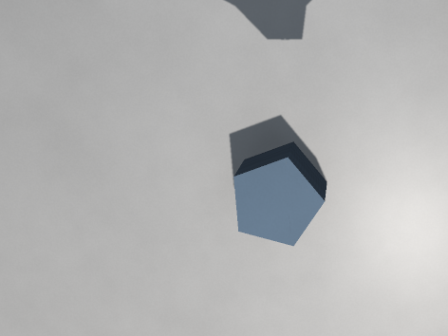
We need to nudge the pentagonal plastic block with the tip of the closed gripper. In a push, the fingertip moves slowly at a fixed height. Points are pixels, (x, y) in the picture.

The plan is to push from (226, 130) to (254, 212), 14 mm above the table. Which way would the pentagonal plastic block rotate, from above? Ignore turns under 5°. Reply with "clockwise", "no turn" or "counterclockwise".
counterclockwise
